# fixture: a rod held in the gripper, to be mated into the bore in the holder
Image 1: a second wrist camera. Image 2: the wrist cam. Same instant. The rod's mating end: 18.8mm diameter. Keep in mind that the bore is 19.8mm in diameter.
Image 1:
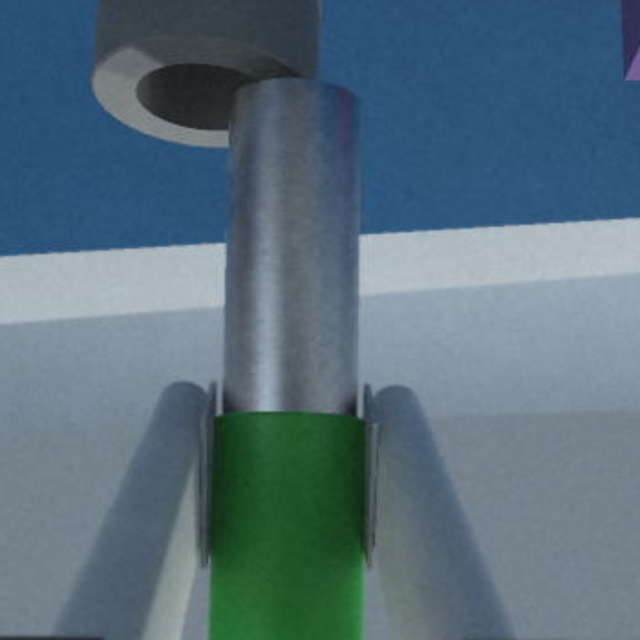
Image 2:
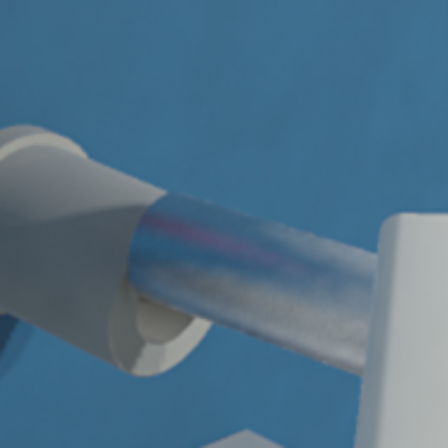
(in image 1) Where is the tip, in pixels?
(295, 105)
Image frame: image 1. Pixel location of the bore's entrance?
(205, 99)
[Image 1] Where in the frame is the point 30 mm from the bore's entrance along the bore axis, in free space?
(193, 299)
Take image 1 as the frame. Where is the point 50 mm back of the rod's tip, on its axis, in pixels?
(289, 456)
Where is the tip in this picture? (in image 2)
(163, 245)
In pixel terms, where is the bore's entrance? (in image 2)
(175, 293)
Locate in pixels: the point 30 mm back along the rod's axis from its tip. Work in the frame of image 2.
(320, 298)
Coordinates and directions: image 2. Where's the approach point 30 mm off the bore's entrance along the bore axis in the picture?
(315, 358)
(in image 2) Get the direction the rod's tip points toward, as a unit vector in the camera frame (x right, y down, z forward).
[-0.91, -0.29, 0.29]
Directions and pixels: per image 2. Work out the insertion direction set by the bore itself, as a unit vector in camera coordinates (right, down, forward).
[-0.87, -0.36, 0.33]
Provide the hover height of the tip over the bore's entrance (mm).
1.2 mm
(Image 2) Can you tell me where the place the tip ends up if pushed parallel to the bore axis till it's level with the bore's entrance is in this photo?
(158, 243)
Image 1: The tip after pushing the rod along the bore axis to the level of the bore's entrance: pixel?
(295, 98)
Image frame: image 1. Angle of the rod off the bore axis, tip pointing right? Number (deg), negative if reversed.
-1
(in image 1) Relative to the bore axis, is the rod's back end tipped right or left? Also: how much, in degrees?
Right, 1 degree
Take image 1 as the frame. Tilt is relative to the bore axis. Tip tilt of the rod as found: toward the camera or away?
As found, the tip is tilted 5° toward the camera.
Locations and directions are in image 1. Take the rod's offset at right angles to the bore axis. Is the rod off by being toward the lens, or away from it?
Toward the lens, 2.4 mm.
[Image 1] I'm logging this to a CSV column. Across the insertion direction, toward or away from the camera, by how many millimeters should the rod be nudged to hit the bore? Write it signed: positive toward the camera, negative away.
-2.4
